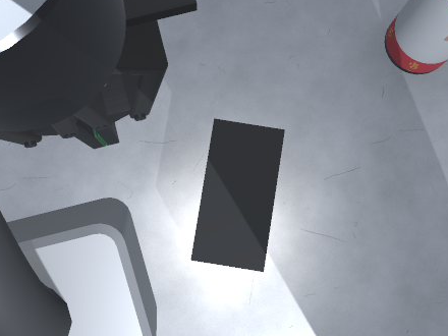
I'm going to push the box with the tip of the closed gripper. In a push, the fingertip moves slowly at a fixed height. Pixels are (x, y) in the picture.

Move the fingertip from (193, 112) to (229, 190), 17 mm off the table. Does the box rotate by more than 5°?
Yes
